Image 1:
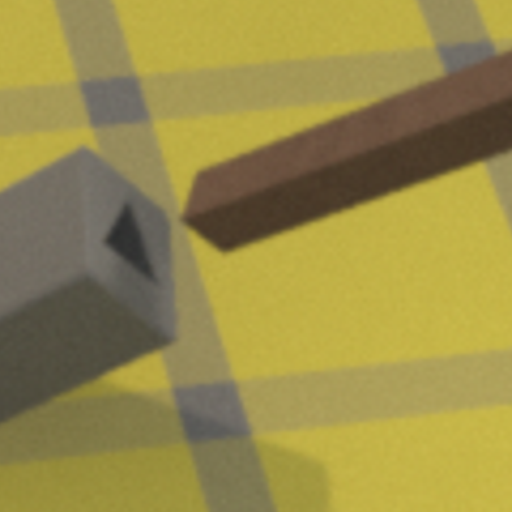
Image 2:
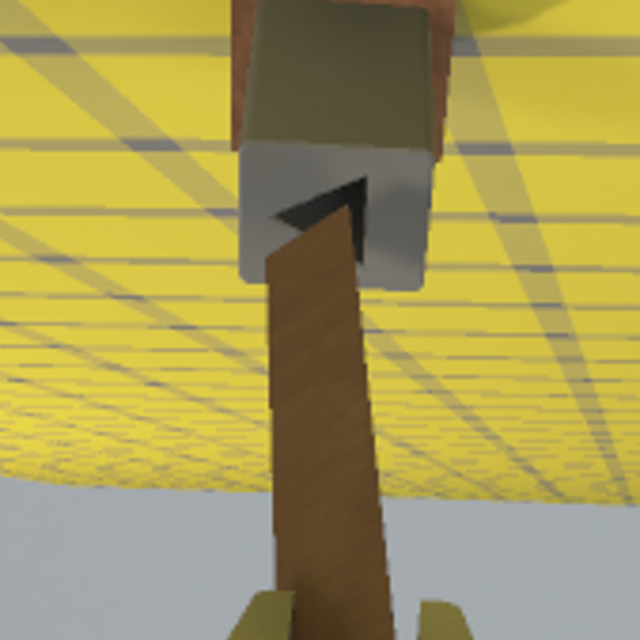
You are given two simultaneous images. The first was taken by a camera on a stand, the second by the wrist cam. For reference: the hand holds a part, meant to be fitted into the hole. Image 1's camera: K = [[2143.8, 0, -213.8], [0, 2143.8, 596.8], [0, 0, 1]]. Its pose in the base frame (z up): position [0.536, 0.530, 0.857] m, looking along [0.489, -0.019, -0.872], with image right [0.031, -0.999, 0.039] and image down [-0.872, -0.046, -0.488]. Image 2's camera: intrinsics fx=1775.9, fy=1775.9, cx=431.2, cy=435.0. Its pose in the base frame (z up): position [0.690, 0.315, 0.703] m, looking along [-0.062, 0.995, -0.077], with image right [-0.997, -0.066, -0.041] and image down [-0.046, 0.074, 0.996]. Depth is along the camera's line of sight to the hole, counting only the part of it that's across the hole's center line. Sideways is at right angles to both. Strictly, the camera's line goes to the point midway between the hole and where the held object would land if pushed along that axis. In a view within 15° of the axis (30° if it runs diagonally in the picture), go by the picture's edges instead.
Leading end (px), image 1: x=196, y=217
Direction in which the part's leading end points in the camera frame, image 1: [-0.77, 0.23, 0.59]
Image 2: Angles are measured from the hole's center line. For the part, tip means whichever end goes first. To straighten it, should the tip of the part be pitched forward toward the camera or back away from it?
The tip should be pitched forward toward the camera.
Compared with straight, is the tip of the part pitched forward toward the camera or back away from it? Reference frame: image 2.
The tip is pitched back away from the camera.
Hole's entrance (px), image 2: x=334, y=220
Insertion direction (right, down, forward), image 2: [-0.02, -0.66, 0.75]
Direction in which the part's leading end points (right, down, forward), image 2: [-0.09, -0.60, 0.79]
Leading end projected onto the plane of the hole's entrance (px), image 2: x=326, y=204
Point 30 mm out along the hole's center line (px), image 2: x=325, y=418
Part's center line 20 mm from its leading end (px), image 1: x=364, y=154
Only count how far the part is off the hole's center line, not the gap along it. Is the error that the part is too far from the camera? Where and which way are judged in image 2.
No
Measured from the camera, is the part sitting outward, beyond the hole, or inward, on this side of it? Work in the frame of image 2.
Inward
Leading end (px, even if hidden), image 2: x=324, y=247
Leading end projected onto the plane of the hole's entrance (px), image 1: x=141, y=244
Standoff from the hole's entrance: 7.3 mm
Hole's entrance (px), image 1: x=132, y=242
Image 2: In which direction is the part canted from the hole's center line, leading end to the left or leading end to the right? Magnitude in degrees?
4° left
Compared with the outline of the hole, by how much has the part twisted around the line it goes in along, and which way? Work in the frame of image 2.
Anticlockwise, 8°.
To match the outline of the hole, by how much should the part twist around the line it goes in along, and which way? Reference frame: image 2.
Clockwise, 8°.
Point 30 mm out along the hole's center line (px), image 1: x=371, y=121
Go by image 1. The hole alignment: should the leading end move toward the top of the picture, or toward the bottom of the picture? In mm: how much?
0.6 mm up
